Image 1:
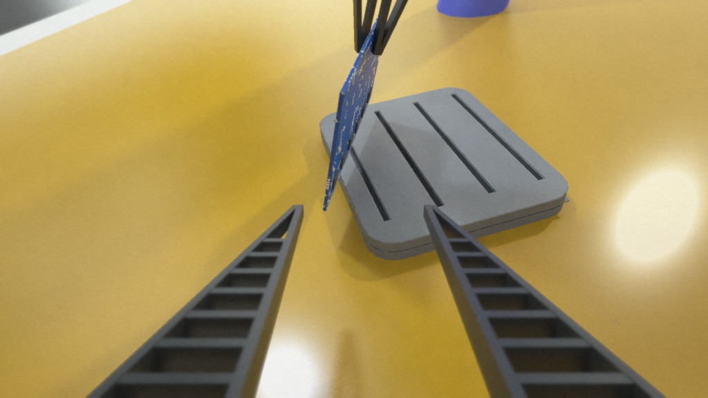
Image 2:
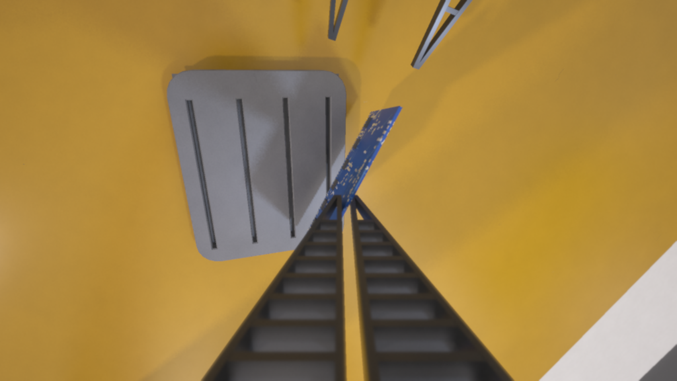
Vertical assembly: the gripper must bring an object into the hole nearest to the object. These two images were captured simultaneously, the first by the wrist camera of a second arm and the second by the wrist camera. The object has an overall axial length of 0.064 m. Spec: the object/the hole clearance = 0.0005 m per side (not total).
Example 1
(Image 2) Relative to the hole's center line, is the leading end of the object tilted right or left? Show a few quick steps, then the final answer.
Leading end at [336, 177]
50 mm back along its center line: [345, 194]
If it were straight, that would be at [364, 210]
The difference has a component of 18.3 px left
At about 1.89 px/mm, that's 18.3 / 1.89 = 9.7 mm
Its rear end leans asin(9.7 / 50) = 11° that way, so its leading end points right
Final answer: right

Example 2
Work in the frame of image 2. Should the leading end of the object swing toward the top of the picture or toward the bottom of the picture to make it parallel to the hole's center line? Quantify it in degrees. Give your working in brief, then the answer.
Leading end at [336, 177]
50 mm back along its center line: [345, 194]
If it were straight, that would be at [364, 210]
The difference has a component of 16.6 px toward the top of the picture
At about 1.8 px/mm, that's 16.6 / 1.8 = 9.2 mm
Its rear end leans asin(9.2 / 50) = 11° that way, so its leading end points toward the bottom of the picture
Final answer: up, 11°

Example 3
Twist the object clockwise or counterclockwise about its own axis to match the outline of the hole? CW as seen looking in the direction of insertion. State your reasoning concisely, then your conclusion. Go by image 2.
Across its leading end, its midline runs from [305, 236] to [369, 115]
Matched to the hole, that would run from [338, 242] to [334, 107]
So it's rolled about 30° clockwise
Final answer: counterclockwise

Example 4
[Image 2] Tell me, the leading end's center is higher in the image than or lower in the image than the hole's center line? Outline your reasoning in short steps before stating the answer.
Leading end at [336, 177], hole at [328, 170]
Gap along the axis ≈ 9.3 mm
Pushed straight in, it lands at [332, 173]
Its miss has a component of 3.0 px toward the bottom of the picture
Scale that way ≈ 1.39 px/mm
Offset = 3.0 / 1.39 = 2.2 mm
Final answer: lower

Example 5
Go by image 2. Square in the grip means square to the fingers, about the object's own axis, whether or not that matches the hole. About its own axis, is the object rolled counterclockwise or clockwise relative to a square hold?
clockwise

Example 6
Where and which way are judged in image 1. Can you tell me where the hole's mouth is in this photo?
[357, 162]

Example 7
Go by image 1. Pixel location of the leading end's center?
[349, 146]

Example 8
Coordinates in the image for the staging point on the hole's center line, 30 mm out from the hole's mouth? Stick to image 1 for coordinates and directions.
[352, 113]

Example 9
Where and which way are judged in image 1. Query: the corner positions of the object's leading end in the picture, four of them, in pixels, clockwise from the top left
[366, 100], [369, 101], [327, 207], [324, 206]

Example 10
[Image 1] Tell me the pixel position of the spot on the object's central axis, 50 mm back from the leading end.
[365, 61]

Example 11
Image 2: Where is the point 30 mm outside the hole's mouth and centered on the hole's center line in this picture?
[342, 186]

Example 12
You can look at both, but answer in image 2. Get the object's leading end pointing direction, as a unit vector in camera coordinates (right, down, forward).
[-0.10, -0.21, 0.97]

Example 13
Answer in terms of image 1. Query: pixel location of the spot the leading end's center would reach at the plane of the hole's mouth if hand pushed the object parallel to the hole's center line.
[351, 161]
